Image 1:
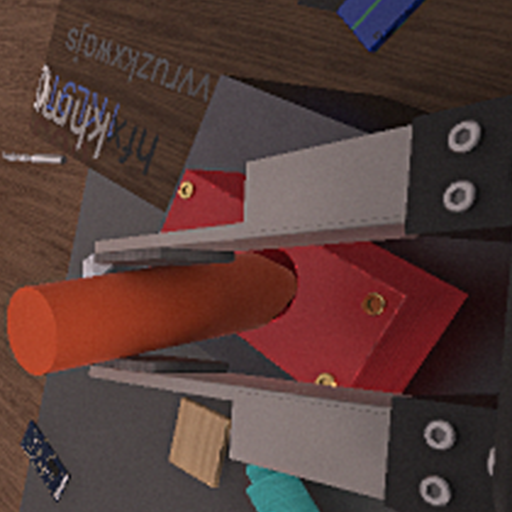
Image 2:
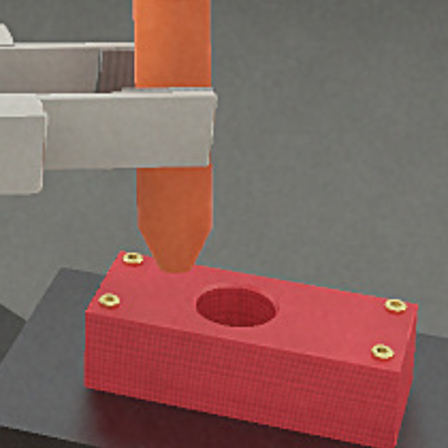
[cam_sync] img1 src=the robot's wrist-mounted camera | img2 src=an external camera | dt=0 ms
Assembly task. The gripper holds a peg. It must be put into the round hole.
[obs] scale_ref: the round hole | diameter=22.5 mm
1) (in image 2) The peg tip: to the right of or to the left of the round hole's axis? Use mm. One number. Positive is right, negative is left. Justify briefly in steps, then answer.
Tip at (175, 266), round hole at (235, 304)
Gap along the axis ≈ 13.8 mm
Pushed straight in, it lands at (173, 309)
Its miss has a component of 61.5 px left
Scale that way ≈ 3.55 px/mm
Offset = 61.5 / 3.55 = 17.3 mm
Answer: -17.3
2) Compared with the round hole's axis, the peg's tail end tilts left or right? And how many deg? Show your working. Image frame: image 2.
Tip at (175, 266)
50 mm back along its center line: (173, 99)
If it were straight, that would be at (179, 106)
The difference has a component of 7.4 px left
At about 3.66 px/mm, that's 7.4 / 3.66 = 2.0 mm
Its tail end leans asin(2.0 / 50) = 2° that way, so its tip points right
Answer: left, 2°
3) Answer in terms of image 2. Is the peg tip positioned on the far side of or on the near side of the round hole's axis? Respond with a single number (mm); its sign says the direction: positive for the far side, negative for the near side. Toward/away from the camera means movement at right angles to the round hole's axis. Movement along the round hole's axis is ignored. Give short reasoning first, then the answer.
Image 2: tip at (175, 266), round hole at (235, 304)
Image 1: tip at (281, 284), round hole at (263, 284)
Let g be the gap along the axis, d the offset away from image 2's camera, and s the offset to the right in image 2
s ≈ -17.3 mm
In image 2 it looks 9.2 mm out along the axis: 0.86 g + 0.51 d + 0.01 s = 9.2
In image 1 it looks 0.3 mm across the axis (down is positive): 0.95 d - 0.3 s = 0.3
Solving: g = 14.0 mm, d = -5.1 mm
Answer: -5.1
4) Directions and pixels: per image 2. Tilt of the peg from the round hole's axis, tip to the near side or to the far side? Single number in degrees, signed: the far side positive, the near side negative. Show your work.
If it were straight, the peg would be seen about 60° from end-on
It's seen about 67° from end-on
Its tail end leans 67 - 60 = 7° to the far side, so its tip points to the near side
Answer: -7
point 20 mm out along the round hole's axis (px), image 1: (213, 284)
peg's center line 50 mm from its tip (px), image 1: (139, 311)
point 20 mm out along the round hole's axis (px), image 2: (238, 242)
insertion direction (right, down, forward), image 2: [0.03, 0.95, 0.31]
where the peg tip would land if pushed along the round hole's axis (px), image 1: (316, 284)
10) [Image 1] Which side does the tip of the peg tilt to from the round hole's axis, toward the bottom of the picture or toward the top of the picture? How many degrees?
up, 7°
